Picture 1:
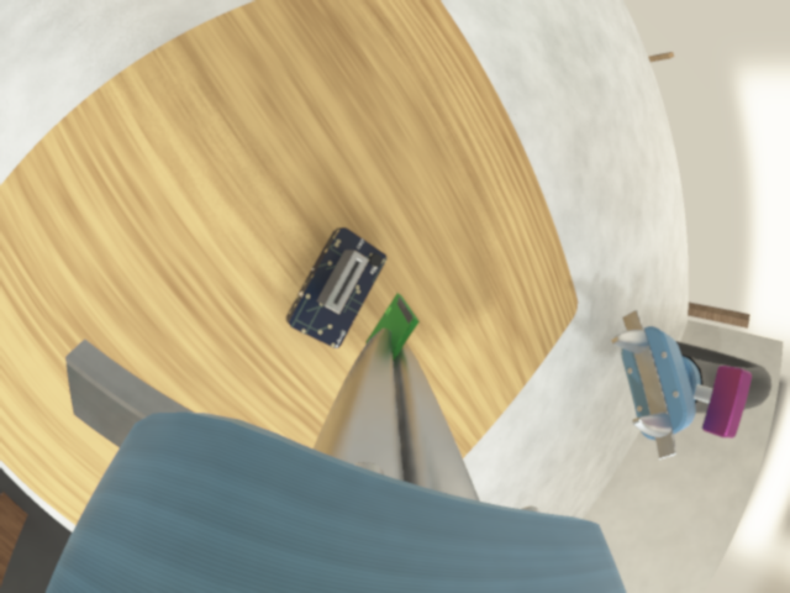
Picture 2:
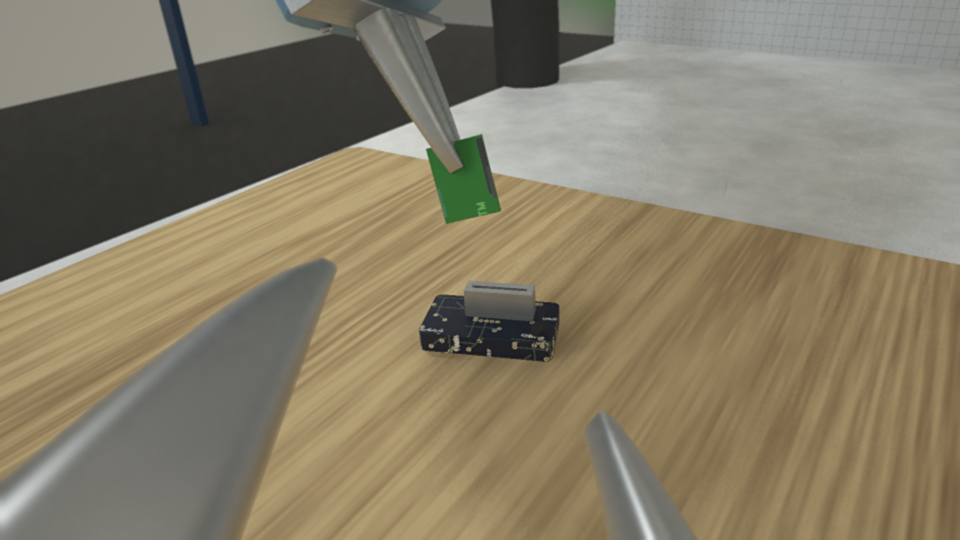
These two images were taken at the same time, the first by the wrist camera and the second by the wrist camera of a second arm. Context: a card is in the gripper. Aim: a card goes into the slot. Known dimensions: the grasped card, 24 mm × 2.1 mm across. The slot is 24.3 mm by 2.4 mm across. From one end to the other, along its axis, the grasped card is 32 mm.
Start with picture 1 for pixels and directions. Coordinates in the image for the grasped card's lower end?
[383, 318]

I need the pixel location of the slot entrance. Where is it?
[347, 282]

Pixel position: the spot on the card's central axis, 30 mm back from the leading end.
[394, 349]

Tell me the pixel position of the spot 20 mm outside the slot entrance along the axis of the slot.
[364, 287]

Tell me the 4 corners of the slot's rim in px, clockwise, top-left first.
[357, 259], [361, 262], [337, 305], [333, 303]

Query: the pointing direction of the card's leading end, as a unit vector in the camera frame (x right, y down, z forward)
[-0.16, -0.26, 0.95]

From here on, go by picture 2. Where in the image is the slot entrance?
[499, 287]

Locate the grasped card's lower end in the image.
[473, 217]

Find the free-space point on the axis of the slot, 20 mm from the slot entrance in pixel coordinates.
[497, 247]

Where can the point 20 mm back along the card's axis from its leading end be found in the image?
[461, 170]

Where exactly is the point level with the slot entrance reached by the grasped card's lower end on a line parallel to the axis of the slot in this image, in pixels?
[477, 293]

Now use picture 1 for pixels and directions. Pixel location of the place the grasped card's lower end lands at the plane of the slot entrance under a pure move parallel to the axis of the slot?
[349, 303]

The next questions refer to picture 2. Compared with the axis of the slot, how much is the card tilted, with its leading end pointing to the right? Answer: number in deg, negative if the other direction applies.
11.6

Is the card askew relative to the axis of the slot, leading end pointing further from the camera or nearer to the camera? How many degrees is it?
nearer, 17.9°

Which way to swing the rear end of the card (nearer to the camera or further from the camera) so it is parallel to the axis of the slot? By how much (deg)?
nearer, 17.9°

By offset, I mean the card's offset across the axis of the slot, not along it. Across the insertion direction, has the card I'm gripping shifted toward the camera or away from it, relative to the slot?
It has shifted toward the camera.

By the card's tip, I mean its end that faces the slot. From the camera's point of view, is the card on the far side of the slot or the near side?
The near side

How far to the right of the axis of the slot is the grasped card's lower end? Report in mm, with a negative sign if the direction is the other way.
-9.7

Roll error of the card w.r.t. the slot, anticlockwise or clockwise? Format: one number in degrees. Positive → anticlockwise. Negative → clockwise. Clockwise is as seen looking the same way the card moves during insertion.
1.3
